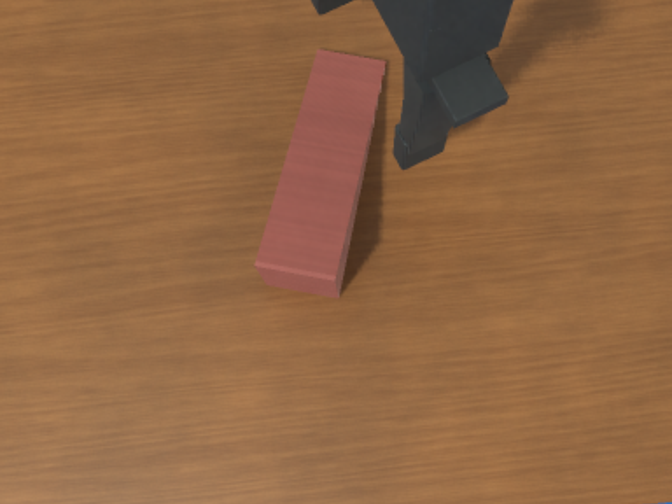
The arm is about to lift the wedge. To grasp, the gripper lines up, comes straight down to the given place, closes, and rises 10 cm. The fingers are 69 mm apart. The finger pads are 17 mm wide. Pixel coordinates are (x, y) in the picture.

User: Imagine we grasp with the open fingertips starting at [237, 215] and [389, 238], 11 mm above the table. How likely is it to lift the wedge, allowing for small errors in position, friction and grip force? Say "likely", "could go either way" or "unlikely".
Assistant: likely
